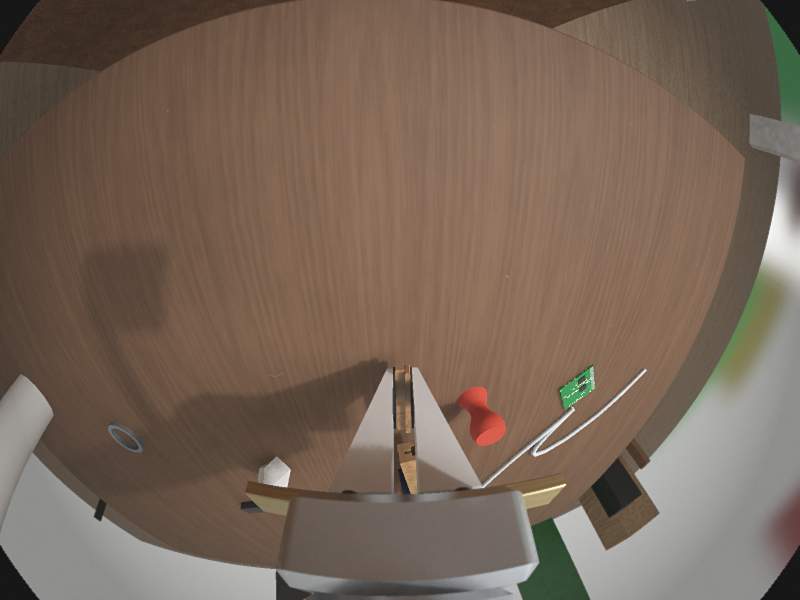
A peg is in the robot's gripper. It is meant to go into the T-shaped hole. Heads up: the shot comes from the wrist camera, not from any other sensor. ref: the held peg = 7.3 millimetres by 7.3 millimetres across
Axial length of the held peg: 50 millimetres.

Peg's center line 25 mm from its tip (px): [403, 402]
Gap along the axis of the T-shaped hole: 25.6 mm
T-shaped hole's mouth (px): [409, 451]
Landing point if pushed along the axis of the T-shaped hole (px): [409, 449]
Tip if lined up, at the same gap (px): [404, 430]
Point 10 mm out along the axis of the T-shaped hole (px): [407, 443]
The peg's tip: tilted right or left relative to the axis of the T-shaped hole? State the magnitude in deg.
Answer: 7° left
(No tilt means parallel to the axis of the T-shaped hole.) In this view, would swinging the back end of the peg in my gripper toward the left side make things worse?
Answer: No
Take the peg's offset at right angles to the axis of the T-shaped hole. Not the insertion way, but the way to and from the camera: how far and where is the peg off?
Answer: 1.5 mm too far from the camera
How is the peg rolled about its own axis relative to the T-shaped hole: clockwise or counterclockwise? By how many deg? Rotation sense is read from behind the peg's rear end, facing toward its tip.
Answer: 9° clockwise
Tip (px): [403, 428]
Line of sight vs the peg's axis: 35°
